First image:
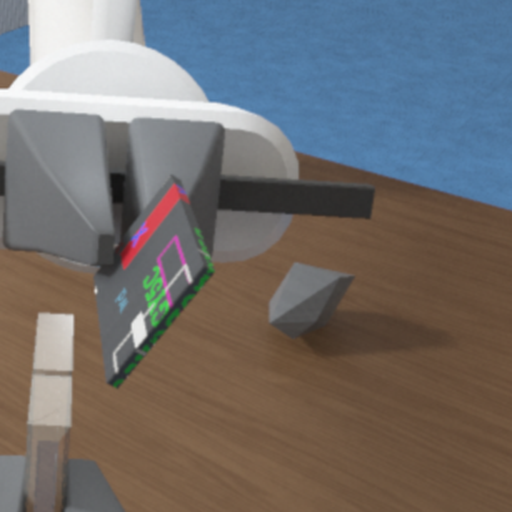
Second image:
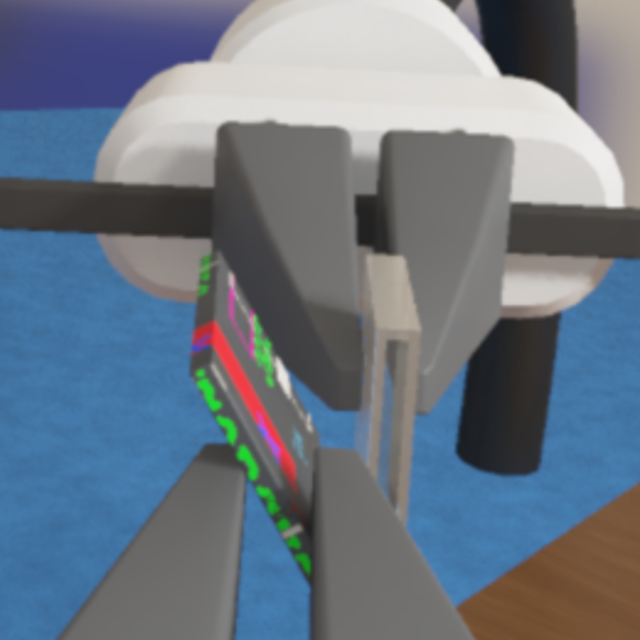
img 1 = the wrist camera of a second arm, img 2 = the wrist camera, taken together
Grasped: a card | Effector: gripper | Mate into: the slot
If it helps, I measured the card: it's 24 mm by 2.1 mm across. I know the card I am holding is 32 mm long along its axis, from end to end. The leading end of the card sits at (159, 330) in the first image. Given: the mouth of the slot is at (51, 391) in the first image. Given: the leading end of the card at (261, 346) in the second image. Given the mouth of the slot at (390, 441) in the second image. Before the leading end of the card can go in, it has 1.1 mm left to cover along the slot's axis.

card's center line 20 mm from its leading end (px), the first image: (143, 262)
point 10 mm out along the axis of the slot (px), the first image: (53, 354)
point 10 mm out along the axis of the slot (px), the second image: (396, 487)
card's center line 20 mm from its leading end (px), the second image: (264, 425)
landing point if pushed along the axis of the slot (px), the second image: (261, 342)
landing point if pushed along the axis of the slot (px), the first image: (159, 334)
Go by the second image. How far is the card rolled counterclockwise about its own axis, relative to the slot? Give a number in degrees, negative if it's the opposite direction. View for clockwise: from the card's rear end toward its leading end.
30
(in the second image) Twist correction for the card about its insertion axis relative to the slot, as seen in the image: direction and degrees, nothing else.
clockwise 30°
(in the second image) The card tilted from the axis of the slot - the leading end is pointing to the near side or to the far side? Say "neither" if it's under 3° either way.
neither
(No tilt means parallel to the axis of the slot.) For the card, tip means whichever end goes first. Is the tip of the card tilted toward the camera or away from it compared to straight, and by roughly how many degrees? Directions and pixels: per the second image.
Away from the camera, 2°
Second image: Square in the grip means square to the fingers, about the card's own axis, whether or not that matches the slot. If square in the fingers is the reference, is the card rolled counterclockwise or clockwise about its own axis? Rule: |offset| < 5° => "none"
counterclockwise
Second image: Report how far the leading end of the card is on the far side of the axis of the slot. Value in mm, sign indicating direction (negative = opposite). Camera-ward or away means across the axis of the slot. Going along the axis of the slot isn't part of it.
-12
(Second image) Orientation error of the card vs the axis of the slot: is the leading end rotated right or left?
left
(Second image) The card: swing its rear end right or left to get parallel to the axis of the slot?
left
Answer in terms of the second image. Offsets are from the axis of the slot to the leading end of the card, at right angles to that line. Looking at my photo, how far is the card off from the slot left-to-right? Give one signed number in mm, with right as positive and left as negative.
-14 mm
